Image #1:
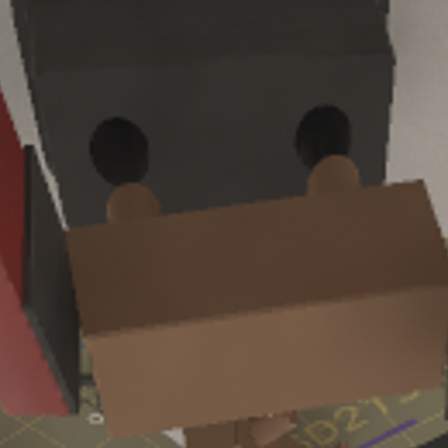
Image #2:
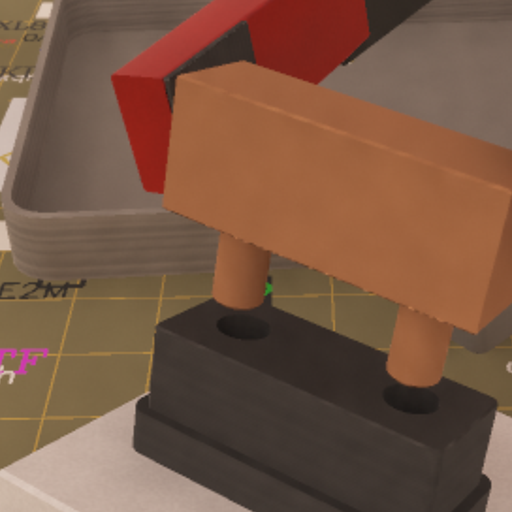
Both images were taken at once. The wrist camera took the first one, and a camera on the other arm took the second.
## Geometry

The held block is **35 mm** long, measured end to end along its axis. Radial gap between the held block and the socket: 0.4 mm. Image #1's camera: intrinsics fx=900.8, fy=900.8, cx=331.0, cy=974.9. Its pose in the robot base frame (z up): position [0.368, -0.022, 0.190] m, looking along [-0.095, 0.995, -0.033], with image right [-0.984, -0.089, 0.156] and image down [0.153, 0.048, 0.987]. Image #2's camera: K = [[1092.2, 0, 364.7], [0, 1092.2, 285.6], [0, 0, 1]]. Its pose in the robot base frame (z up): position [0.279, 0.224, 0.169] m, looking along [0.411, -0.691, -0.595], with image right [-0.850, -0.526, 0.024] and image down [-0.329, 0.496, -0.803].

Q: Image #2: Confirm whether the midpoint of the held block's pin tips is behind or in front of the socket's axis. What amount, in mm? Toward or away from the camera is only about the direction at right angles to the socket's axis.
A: 3 mm in front

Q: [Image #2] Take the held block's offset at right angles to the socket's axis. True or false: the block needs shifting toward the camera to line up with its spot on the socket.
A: False

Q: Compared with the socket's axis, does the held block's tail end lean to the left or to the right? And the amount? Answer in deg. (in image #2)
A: 1 degree right

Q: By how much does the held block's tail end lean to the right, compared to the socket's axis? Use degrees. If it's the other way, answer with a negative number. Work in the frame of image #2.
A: 1

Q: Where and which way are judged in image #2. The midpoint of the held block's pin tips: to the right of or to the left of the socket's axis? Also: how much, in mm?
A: 1 mm left

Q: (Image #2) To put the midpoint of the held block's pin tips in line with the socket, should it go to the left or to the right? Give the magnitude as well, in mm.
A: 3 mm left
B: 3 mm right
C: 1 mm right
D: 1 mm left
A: C

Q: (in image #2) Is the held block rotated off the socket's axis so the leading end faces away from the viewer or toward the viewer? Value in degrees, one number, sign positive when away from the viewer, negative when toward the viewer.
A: 2

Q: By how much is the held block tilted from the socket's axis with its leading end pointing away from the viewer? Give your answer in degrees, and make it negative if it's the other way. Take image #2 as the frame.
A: 2
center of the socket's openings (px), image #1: (223, 146)
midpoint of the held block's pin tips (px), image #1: (233, 196)
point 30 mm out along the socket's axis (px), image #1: (251, 285)
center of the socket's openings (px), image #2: (324, 361)
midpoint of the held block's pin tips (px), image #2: (322, 336)
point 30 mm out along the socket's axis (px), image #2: (353, 184)
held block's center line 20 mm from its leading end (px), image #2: (344, 217)
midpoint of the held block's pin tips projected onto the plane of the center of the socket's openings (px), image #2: (316, 369)
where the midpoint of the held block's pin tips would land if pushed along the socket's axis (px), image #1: (228, 170)
